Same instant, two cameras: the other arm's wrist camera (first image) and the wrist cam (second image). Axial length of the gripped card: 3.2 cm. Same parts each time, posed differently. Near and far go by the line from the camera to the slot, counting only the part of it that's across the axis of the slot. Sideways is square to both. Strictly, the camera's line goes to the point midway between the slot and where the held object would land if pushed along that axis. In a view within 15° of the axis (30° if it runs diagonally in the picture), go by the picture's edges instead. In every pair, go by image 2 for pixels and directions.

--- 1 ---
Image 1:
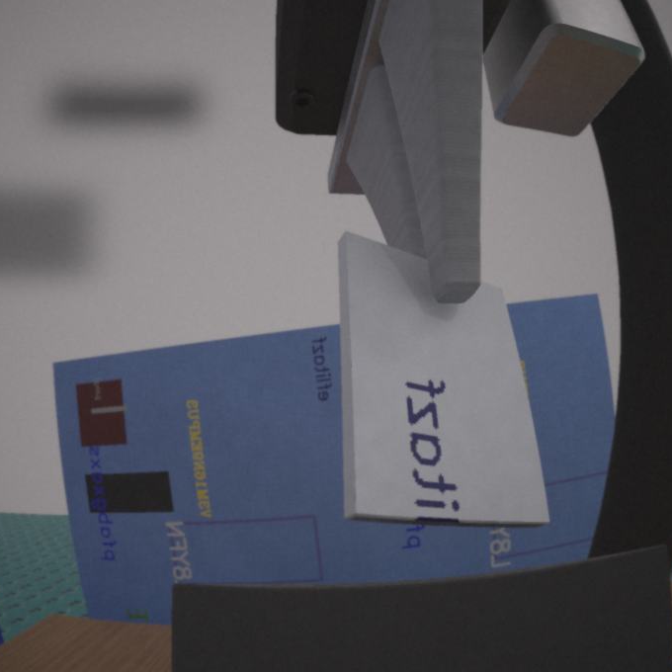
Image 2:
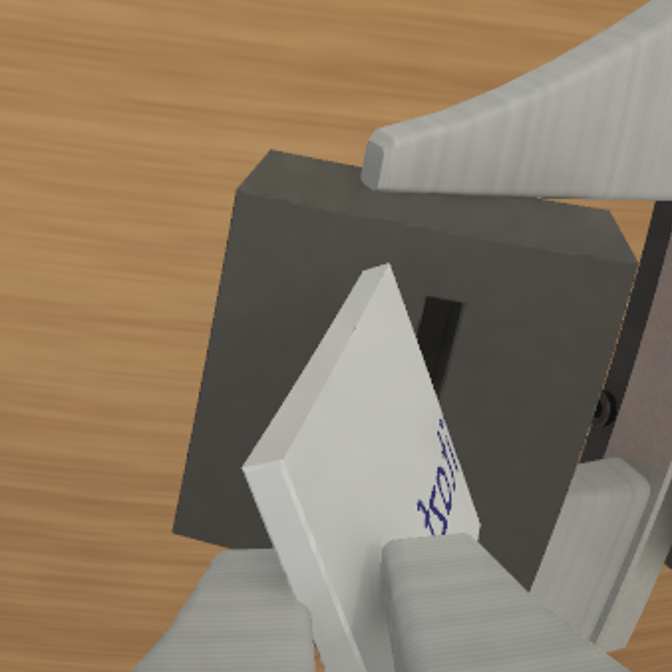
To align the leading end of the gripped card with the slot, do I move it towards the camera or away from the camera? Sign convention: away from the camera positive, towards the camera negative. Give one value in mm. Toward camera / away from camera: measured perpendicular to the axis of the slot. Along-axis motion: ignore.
+5.5
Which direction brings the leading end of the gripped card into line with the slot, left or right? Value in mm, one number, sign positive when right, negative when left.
-1.0
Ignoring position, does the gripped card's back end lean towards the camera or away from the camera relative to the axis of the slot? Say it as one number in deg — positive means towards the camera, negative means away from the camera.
+1
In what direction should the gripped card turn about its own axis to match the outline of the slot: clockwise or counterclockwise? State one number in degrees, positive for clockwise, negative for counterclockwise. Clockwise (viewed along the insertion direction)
+31
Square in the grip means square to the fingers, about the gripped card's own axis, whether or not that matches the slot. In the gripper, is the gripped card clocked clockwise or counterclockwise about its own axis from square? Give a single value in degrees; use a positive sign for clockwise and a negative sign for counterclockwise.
-18
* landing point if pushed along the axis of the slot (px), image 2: (427, 376)

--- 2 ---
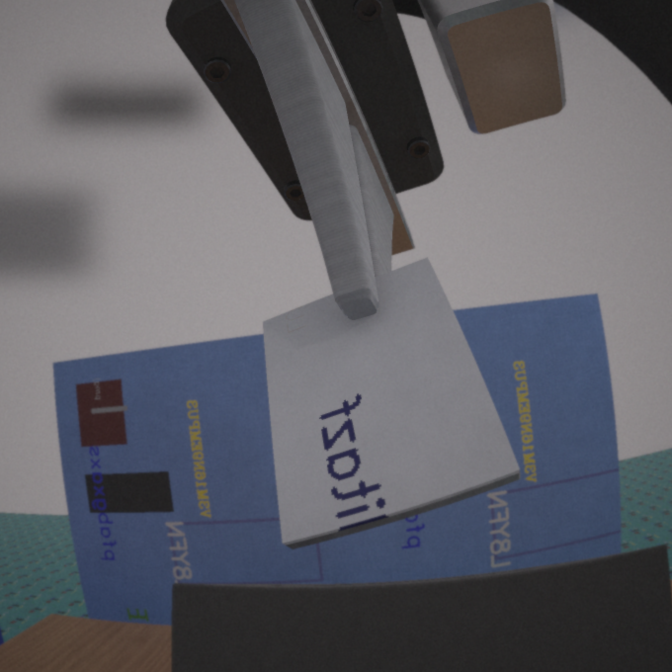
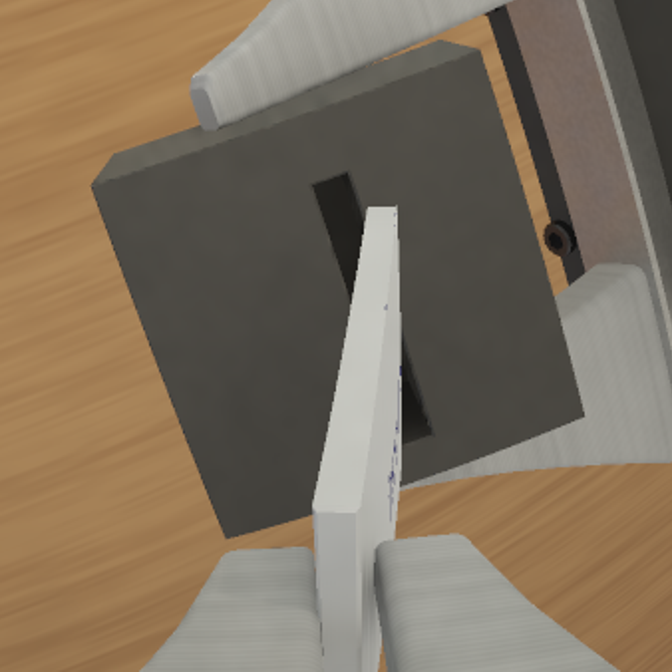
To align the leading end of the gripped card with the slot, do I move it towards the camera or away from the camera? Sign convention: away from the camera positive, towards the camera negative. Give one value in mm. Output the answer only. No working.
-0.2
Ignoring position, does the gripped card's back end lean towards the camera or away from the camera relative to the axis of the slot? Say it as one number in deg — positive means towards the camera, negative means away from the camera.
-7
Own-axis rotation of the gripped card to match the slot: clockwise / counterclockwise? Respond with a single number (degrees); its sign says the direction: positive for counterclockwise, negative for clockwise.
+15
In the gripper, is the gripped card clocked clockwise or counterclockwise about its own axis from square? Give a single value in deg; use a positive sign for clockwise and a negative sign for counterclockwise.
-2
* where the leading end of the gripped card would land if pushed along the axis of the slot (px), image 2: (376, 319)

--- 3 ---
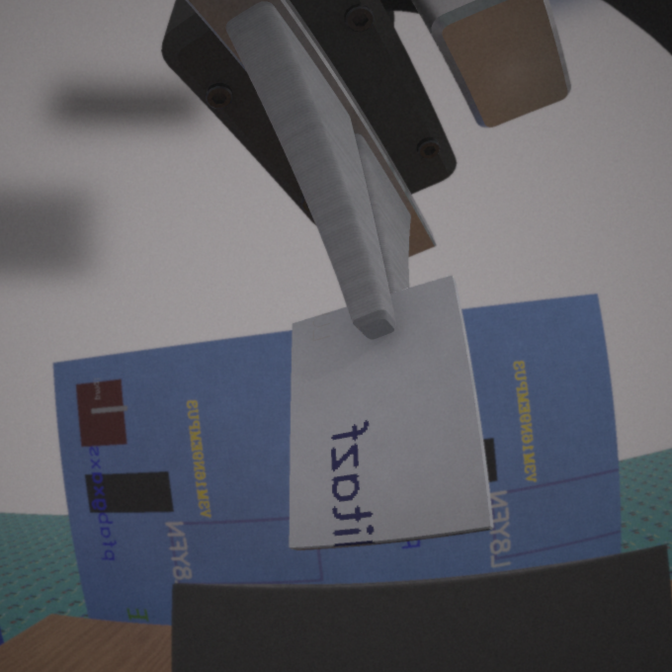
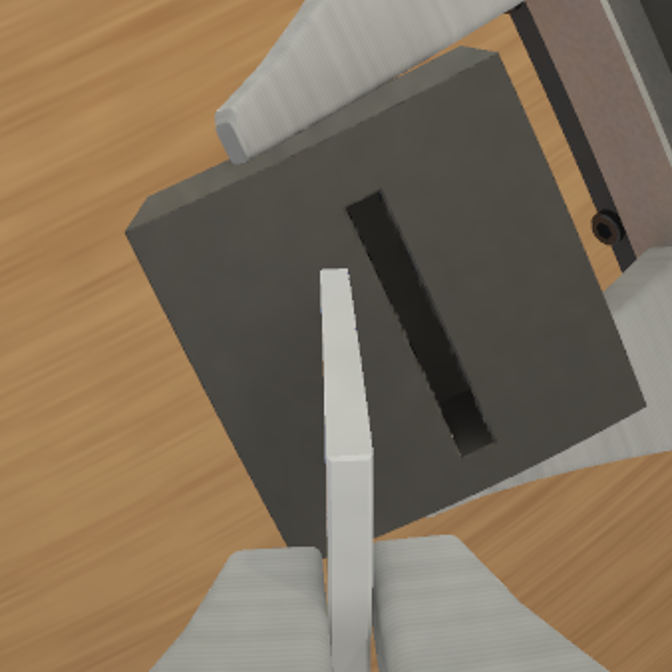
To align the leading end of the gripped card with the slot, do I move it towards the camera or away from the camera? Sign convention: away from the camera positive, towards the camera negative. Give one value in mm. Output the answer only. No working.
-2.6
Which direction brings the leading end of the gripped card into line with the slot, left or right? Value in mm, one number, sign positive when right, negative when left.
+8.4
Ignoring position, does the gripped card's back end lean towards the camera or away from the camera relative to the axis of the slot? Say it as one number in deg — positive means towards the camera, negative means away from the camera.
0
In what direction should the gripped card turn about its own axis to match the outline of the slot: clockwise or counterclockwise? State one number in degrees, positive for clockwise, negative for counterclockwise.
-22
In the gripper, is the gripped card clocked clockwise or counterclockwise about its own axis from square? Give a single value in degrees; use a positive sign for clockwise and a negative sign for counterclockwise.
0
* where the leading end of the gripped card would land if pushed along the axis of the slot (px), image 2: (334, 391)

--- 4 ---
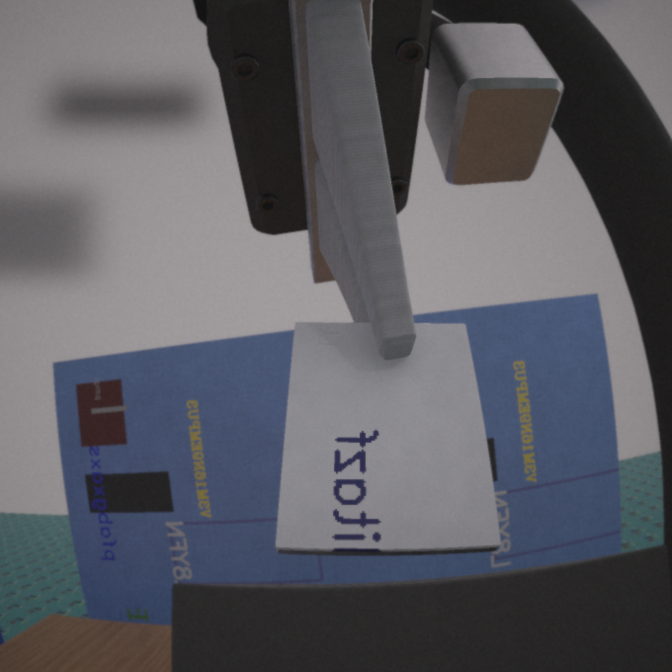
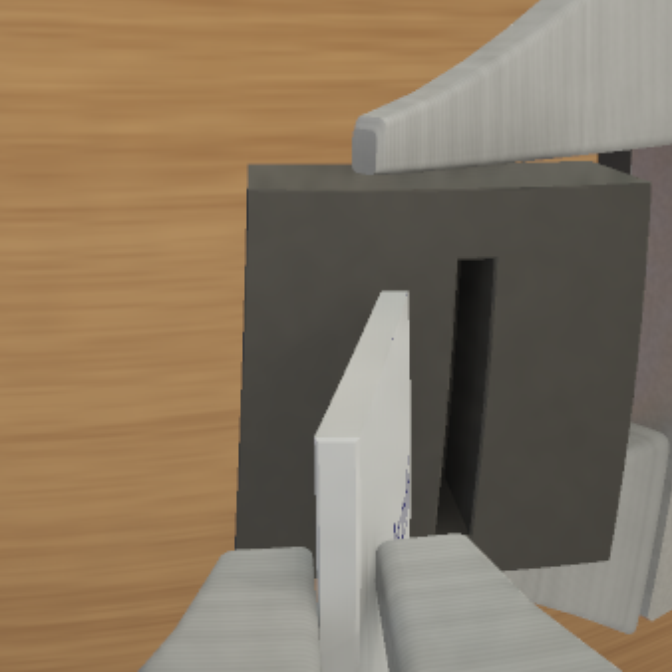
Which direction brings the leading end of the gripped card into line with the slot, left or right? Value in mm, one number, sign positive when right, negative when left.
+6.0
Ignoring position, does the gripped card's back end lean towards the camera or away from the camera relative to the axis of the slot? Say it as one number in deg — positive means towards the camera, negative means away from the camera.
+7
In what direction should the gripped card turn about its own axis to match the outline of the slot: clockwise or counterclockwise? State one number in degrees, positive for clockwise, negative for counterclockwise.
+4
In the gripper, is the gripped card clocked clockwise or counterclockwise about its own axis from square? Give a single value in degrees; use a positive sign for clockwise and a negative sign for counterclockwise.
0
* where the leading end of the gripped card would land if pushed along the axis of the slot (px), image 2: (392, 421)
